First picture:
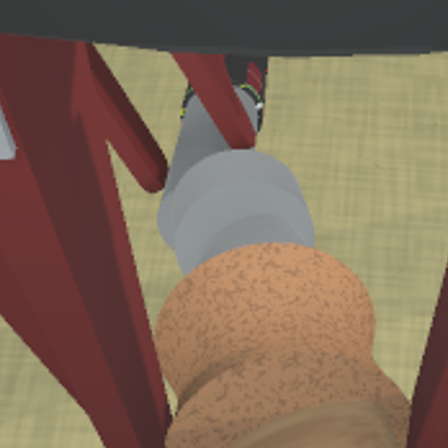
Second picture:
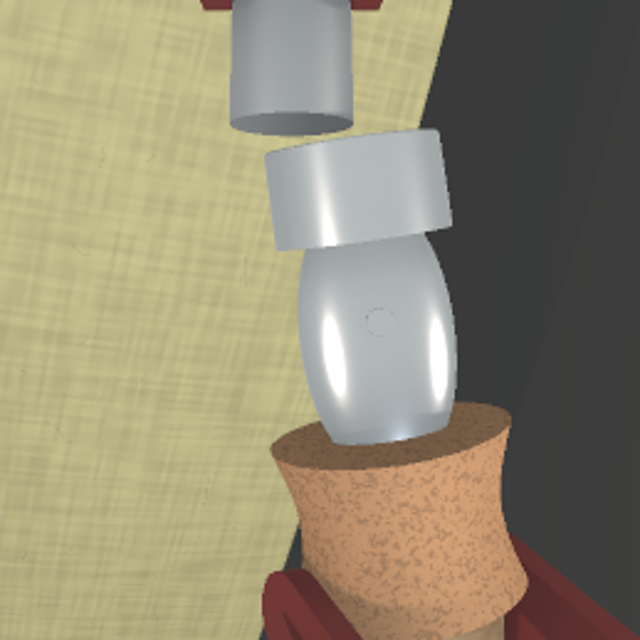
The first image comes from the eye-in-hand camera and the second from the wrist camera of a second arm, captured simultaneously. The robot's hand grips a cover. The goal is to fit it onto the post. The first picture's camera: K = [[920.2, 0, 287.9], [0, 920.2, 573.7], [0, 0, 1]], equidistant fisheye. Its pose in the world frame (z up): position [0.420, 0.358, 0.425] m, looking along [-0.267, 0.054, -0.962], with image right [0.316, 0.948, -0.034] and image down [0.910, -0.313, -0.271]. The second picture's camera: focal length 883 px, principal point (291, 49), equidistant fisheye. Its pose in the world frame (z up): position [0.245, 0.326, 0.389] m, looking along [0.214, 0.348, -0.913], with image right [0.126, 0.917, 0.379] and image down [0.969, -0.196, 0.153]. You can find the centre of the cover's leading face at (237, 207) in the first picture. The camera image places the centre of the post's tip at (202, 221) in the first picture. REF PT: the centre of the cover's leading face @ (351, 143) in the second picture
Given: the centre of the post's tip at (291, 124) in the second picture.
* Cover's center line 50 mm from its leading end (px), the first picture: (266, 340)
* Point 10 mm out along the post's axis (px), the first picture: (198, 243)
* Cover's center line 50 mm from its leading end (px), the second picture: (391, 438)
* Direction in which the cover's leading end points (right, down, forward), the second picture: [-0.13, -0.97, 0.19]
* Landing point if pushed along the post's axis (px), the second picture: (350, 123)
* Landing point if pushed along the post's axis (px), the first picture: (237, 200)

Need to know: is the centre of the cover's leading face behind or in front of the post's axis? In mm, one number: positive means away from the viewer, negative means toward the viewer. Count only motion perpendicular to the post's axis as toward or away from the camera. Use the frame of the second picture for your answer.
-1

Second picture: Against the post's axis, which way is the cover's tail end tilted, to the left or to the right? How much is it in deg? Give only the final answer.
Right, 7°

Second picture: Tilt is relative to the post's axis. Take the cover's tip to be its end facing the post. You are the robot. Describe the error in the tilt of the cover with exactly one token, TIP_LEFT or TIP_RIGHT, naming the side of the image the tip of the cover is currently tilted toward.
TIP_LEFT

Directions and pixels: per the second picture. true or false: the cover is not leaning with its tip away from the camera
true

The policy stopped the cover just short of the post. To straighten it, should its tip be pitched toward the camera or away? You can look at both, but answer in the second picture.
Its tip should be pitched away from the camera.

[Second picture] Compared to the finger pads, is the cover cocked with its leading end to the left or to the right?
Left
